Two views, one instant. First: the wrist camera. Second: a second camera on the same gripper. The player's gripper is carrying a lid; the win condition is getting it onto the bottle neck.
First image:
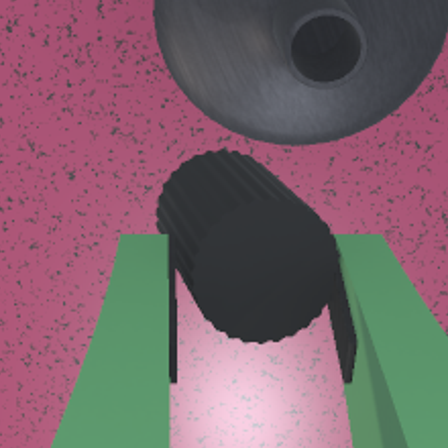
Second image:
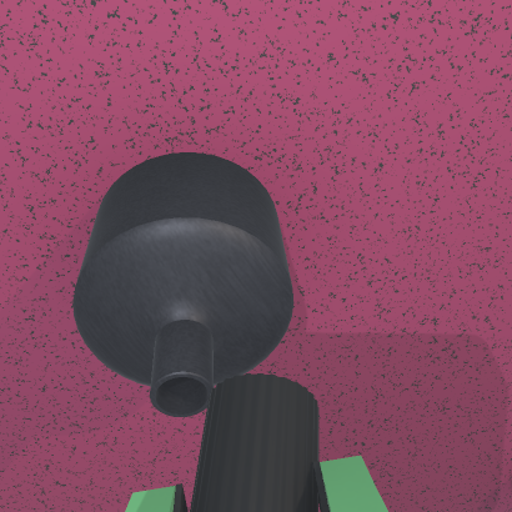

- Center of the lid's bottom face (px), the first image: (218, 211)
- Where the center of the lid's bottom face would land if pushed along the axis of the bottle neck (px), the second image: (254, 318)

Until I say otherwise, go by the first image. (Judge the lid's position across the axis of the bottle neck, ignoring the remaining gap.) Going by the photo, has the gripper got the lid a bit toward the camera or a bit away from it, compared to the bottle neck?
A bit away from the camera, 13.0 mm.
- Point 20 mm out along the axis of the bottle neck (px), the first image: (347, 87)
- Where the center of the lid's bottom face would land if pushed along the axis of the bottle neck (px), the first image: (211, 155)

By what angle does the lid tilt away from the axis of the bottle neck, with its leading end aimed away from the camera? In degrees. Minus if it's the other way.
5.0
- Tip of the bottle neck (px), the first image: (326, 49)
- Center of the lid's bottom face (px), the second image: (263, 405)
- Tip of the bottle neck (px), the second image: (182, 396)
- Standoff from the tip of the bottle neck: 22.4 mm
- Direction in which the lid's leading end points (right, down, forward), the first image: [-0.19, -0.19, 0.96]
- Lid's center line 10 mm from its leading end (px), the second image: (258, 461)
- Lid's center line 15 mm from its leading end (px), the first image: (244, 243)

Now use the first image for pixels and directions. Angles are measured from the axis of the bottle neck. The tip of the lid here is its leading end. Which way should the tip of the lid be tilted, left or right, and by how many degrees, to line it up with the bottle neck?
Right, 12.9 degrees

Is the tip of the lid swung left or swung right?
It's swung left.
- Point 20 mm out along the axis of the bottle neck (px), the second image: (178, 478)

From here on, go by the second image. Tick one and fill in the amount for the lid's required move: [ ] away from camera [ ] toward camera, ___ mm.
Away from camera, 22.2 mm

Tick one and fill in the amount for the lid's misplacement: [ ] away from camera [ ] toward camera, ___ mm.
Toward camera, 22.2 mm
